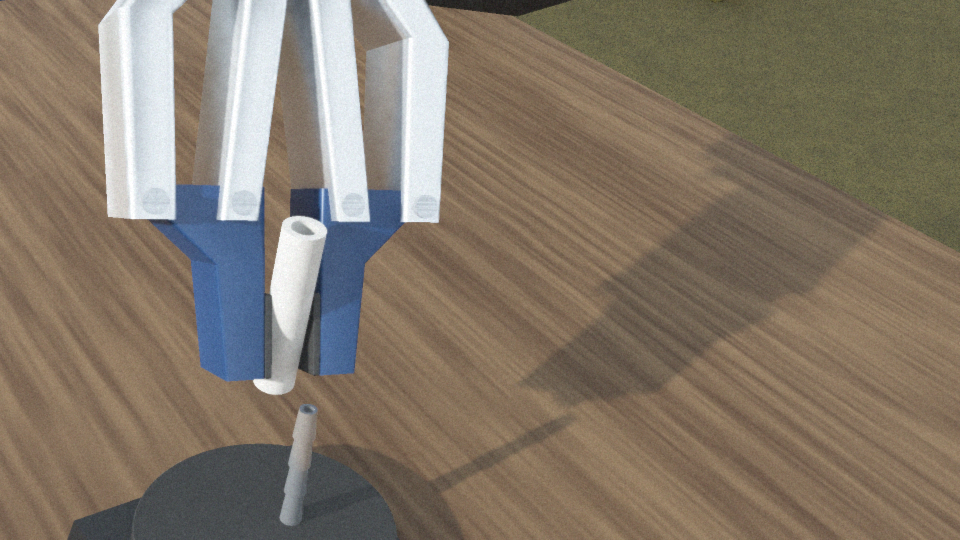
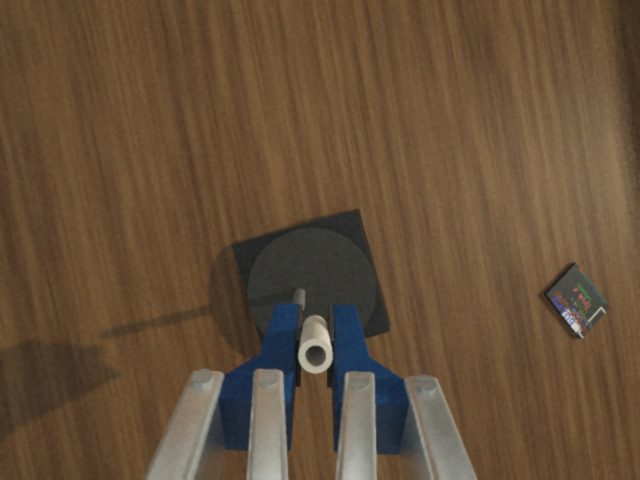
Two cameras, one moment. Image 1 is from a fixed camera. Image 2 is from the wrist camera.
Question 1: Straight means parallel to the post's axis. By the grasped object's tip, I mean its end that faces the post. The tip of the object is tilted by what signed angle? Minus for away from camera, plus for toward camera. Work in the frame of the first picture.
-4°
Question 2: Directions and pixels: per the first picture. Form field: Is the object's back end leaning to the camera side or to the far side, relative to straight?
The back end leans 4° to the camera side.
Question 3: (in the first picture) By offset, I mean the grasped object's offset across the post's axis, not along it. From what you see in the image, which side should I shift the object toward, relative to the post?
The right
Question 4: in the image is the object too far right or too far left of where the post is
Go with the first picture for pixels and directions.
too far left
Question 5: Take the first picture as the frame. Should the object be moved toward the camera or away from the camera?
toward the camera
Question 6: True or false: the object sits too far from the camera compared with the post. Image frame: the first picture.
True
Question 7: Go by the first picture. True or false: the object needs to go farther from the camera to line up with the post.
False
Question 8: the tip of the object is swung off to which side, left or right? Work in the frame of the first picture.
left
